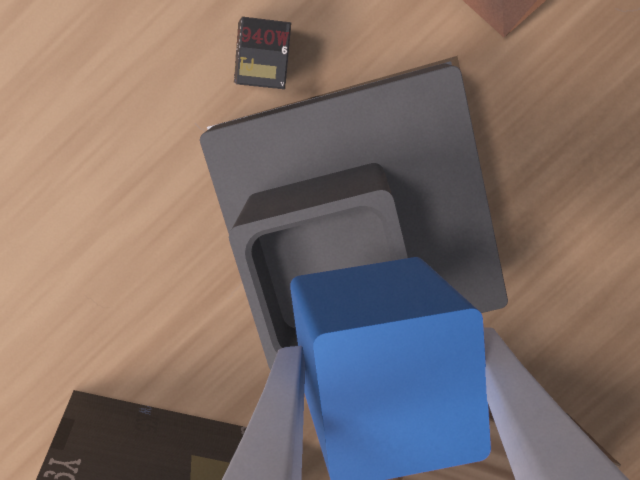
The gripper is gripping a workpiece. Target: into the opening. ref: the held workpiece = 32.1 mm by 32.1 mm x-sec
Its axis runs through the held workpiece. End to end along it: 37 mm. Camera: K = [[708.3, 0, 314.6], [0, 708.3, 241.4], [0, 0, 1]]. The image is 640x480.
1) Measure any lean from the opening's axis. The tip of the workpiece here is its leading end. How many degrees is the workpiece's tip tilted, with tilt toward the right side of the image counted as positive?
-10°
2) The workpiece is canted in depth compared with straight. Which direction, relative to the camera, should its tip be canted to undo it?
Toward the camera
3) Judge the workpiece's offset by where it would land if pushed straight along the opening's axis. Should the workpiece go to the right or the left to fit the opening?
It should go to the left.
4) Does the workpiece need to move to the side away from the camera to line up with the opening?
Yes
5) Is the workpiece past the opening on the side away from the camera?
No
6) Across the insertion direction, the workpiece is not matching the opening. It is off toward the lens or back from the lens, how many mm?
Toward the lens, 2.8 mm.
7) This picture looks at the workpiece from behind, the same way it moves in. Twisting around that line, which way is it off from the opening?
Clockwise.
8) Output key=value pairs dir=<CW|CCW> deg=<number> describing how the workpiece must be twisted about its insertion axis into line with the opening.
dir=CCW deg=8
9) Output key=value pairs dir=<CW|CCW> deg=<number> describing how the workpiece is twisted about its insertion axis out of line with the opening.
dir=CW deg=8
